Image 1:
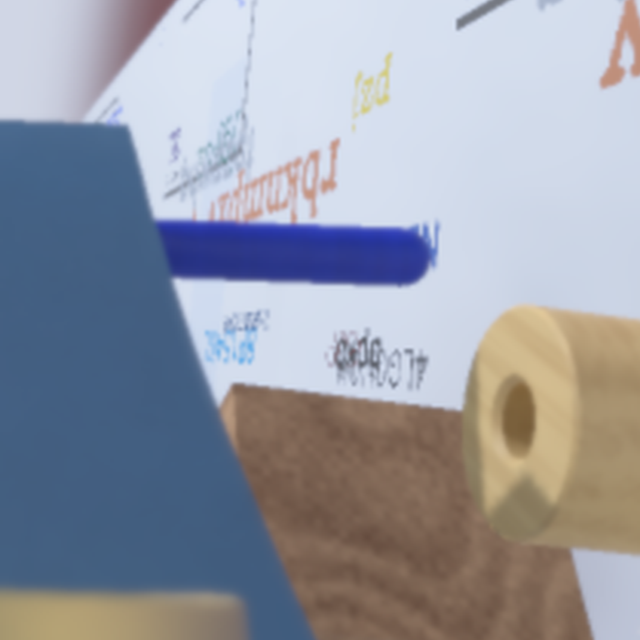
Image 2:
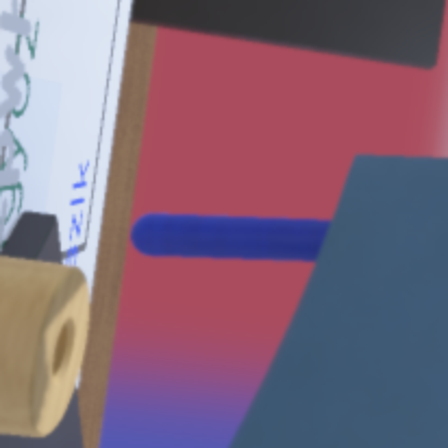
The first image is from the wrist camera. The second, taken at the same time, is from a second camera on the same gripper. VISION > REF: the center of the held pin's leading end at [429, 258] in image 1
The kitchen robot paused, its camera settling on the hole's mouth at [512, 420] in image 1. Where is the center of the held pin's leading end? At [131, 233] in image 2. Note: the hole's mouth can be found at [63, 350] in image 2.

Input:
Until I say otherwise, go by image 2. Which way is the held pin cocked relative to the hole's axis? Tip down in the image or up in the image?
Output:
down
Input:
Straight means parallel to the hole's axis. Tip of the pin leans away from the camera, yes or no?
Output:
Yes
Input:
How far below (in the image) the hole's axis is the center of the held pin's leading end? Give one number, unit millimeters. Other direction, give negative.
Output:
-16.9
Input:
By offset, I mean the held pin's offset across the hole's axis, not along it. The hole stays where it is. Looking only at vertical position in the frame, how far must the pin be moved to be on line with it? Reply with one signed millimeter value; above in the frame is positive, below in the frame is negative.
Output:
-16.9 mm
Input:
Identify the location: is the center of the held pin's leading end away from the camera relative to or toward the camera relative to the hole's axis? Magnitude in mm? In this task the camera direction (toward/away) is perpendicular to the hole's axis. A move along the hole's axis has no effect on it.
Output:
away, 12.8 mm
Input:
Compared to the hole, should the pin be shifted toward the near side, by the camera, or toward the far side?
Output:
Toward the near side, 12.8 mm.
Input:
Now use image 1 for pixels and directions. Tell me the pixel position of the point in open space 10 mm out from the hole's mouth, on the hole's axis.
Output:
[410, 407]
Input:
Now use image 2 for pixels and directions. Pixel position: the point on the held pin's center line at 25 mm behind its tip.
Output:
[300, 239]
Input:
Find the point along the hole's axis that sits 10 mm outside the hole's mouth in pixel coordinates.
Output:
[142, 359]
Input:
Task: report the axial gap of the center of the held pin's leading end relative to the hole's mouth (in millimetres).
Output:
3.0 mm
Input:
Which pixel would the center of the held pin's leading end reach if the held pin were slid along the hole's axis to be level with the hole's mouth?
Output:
[110, 231]
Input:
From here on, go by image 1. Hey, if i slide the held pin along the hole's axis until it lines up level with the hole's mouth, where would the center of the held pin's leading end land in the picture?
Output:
[456, 261]
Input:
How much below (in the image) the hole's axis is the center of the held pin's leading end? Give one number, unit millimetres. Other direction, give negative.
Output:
-14.8
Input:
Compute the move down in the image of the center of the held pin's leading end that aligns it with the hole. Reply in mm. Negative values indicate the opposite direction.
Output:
14.8
